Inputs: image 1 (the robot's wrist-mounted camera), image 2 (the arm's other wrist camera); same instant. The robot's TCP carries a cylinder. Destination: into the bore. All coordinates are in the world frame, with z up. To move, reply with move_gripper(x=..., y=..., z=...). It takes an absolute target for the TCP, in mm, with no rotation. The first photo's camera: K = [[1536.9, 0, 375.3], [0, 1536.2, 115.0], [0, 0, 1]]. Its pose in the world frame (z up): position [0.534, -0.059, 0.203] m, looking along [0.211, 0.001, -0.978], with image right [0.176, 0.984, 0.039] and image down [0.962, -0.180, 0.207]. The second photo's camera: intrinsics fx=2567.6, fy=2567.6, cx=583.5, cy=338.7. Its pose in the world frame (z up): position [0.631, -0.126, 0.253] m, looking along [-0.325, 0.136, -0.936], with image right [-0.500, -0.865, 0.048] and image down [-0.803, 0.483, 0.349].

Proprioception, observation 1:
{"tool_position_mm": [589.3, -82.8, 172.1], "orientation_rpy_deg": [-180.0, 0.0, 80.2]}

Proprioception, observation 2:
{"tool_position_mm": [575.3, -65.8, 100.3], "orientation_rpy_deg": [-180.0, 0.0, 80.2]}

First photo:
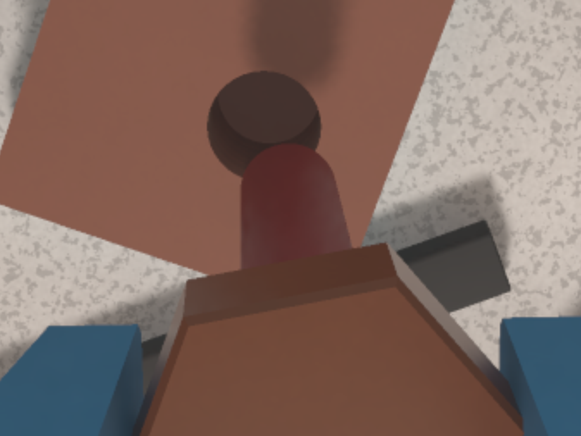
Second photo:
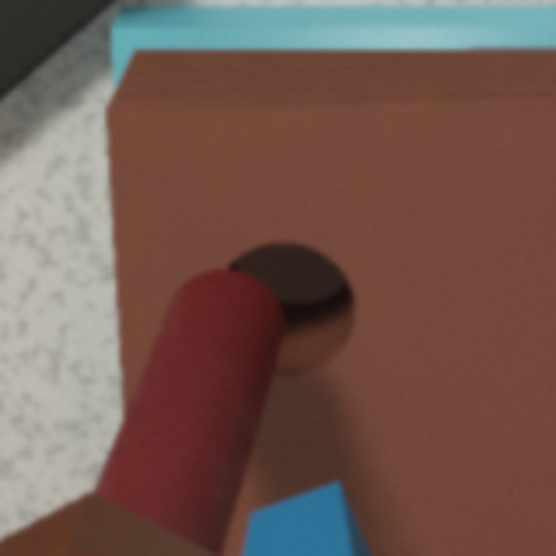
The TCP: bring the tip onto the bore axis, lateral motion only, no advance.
move_gripper(x=570.6, y=-67.9, z=100.3)
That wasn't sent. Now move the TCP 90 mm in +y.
move_gripper(x=575.3, y=24.2, z=100.3)
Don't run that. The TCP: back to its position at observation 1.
move_gripper(x=589.3, y=-82.8, z=172.1)
